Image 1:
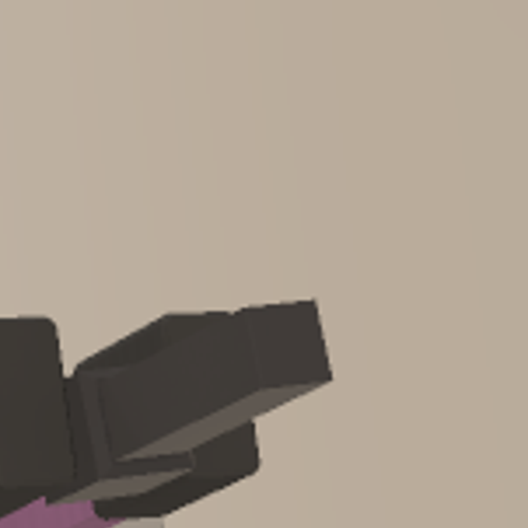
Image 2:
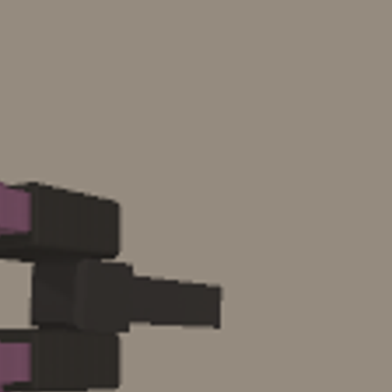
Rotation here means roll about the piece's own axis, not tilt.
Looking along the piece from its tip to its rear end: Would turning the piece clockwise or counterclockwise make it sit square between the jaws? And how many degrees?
clockwise, 4 deg
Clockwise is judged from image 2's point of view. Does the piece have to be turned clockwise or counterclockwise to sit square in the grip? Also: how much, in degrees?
counterclockwise, 4 deg
